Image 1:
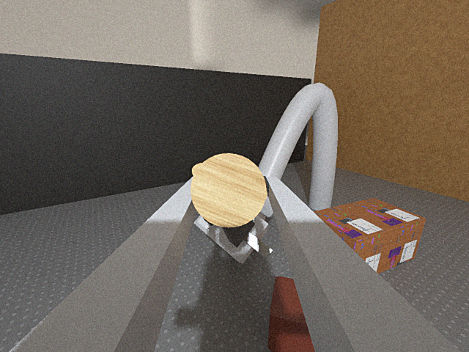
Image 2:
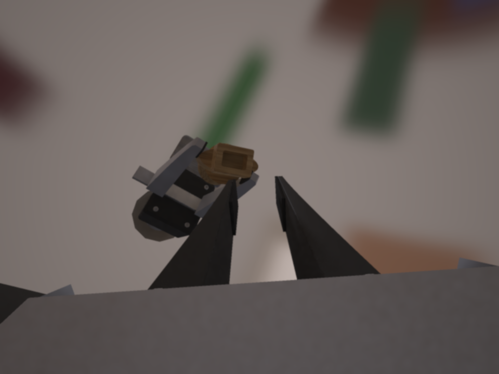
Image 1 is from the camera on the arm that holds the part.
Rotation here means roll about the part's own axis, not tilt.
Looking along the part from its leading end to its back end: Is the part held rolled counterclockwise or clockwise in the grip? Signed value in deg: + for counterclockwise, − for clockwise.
21

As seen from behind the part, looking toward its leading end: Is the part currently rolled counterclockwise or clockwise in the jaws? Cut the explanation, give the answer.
Clockwise

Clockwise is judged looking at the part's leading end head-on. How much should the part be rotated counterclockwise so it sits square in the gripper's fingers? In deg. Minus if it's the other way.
-21
